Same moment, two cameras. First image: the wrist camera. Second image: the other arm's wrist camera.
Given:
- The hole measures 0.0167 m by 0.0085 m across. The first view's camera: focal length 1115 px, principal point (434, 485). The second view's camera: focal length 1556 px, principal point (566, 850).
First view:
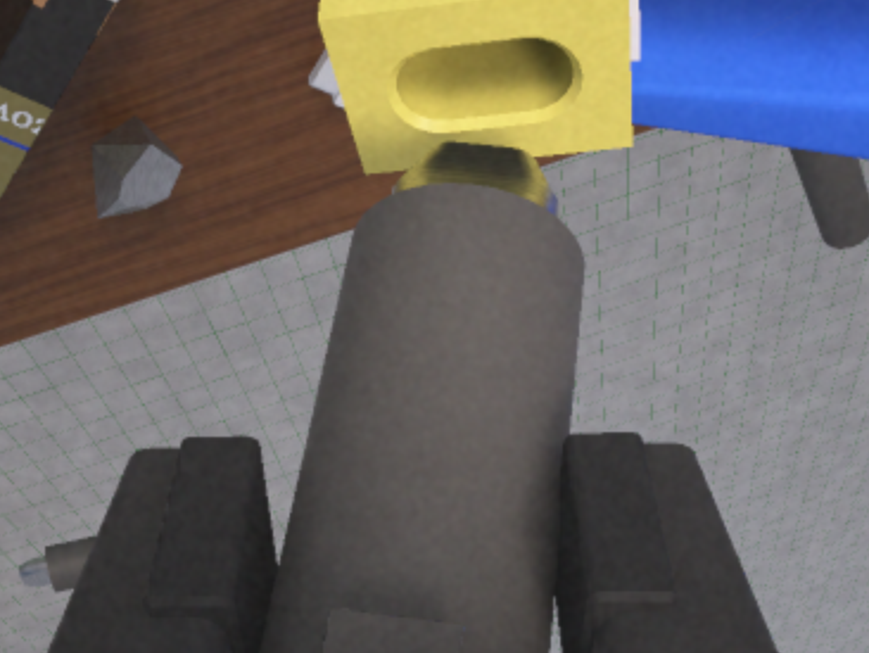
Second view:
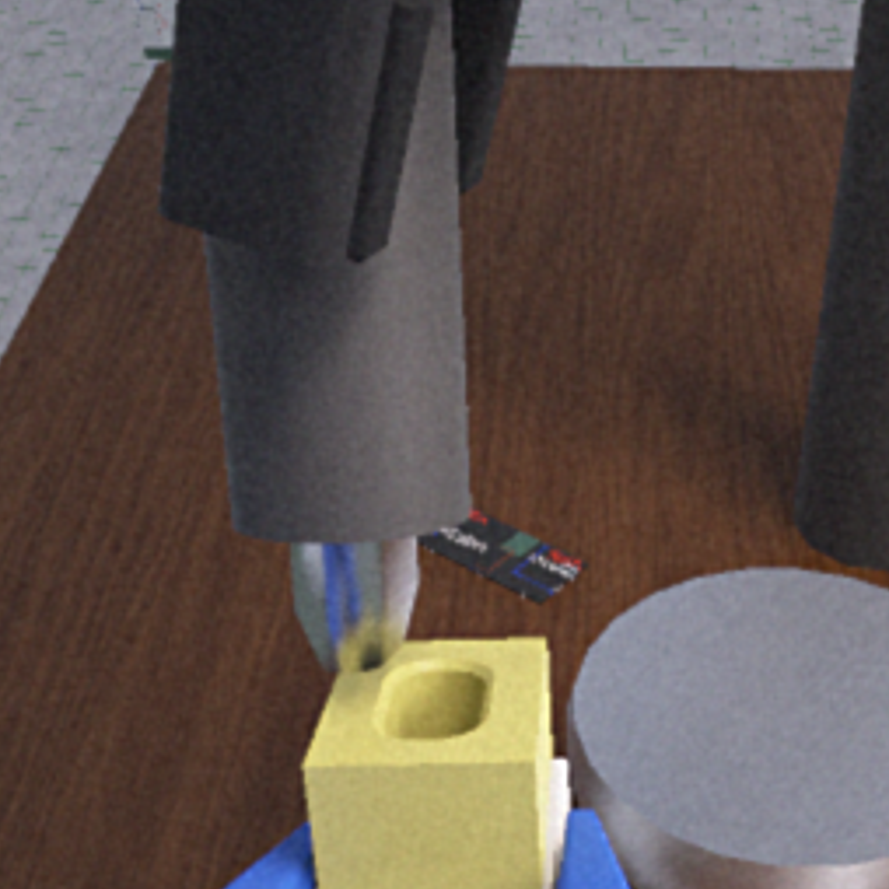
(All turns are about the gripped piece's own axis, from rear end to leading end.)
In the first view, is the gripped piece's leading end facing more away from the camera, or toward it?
Away
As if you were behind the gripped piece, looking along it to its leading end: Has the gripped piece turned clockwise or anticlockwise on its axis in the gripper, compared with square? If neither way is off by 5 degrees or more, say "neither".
neither
